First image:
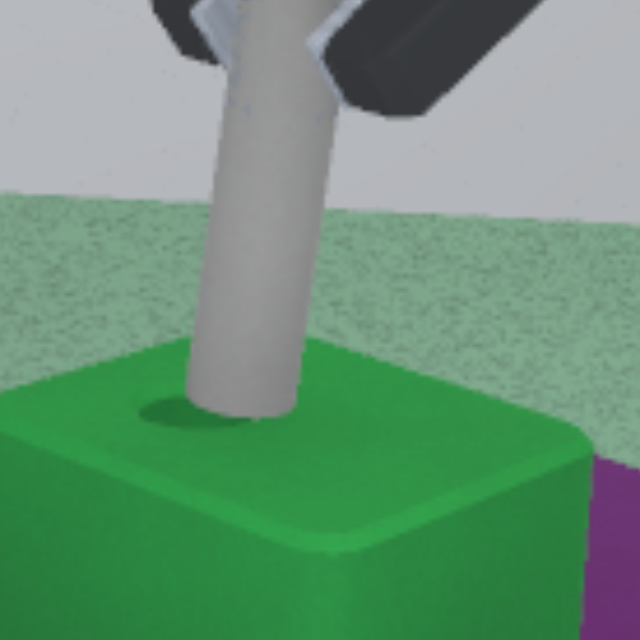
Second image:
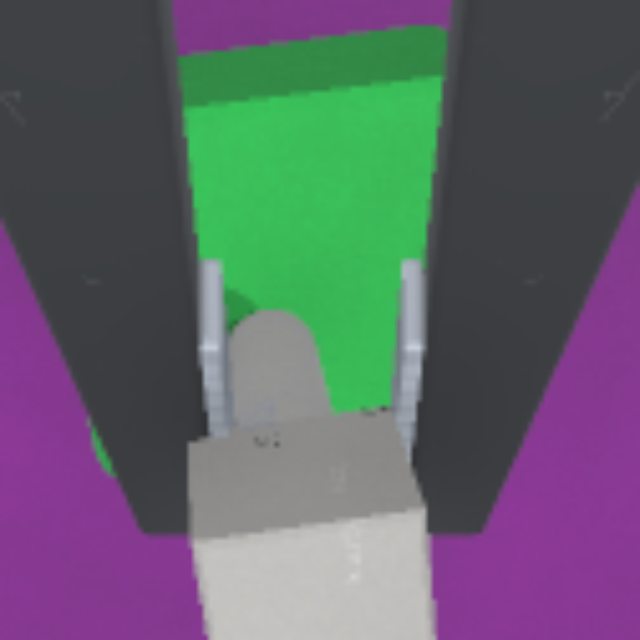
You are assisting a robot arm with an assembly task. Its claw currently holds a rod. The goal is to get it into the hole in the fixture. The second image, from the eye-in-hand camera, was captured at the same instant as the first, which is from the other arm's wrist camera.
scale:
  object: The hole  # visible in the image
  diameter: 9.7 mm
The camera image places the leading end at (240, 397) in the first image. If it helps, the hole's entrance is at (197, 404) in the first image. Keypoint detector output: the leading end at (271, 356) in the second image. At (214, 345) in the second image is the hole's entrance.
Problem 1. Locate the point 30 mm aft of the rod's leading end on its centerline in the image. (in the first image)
(289, 46)
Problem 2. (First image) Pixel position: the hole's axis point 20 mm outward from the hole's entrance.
(205, 175)
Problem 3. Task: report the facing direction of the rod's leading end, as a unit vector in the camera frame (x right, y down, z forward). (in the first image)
[-0.15, 0.96, 0.23]
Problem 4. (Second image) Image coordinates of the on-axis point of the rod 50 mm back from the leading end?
(309, 564)
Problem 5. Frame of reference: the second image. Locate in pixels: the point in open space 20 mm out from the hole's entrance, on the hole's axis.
(204, 426)
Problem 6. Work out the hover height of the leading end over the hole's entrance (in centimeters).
0.24 cm
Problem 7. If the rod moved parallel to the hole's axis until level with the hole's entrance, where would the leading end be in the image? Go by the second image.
(272, 347)
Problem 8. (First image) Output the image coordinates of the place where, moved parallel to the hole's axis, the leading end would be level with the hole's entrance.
(238, 424)
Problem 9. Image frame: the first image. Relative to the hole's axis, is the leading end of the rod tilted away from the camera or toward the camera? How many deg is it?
away, 1 degree
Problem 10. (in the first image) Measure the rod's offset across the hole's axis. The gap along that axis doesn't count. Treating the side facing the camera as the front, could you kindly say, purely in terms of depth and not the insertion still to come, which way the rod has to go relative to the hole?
Toward the back
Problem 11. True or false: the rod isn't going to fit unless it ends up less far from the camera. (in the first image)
False
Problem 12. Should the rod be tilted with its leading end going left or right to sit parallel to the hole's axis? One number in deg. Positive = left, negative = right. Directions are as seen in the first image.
-5
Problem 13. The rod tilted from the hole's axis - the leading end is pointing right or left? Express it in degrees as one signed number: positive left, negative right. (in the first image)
5
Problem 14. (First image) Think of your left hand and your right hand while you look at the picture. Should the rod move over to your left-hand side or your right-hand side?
It should move over to the left-hand side.
